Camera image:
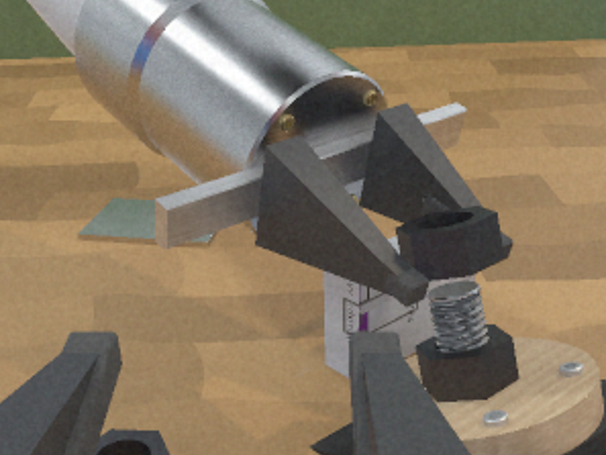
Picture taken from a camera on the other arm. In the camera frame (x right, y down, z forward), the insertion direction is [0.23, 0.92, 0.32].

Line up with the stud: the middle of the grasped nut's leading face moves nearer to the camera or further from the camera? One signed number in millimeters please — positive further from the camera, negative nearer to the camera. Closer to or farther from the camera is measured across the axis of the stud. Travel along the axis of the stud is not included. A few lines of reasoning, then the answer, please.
Leading end at (453, 266), stud at (453, 289)
Gap along the axis ≈ 7.0 mm
Pushed straight on, it lands at (457, 289)
Its miss has a component of 0.6 px nearer to the camera
Scale that way ≈ 0.99 px/mm
Offset = 0.6 / 0.99 = 0.6 mm
Final answer: 0.6

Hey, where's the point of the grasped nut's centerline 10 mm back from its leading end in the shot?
(447, 232)

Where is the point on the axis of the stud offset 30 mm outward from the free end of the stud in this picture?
(434, 188)

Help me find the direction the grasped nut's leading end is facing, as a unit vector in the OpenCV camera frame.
[0.23, 0.92, 0.32]

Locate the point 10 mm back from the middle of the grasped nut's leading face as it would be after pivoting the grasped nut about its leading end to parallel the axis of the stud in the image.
(447, 232)

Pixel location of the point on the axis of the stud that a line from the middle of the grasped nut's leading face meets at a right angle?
(449, 266)
